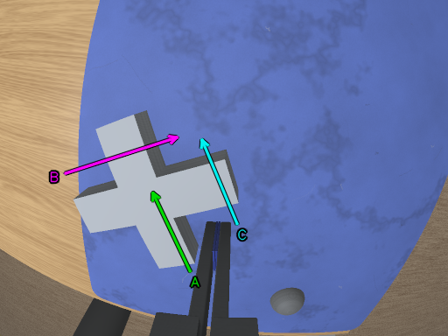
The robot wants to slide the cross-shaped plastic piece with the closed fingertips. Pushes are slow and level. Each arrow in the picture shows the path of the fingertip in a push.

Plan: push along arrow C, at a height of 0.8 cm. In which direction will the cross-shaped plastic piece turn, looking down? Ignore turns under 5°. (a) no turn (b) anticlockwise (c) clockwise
b
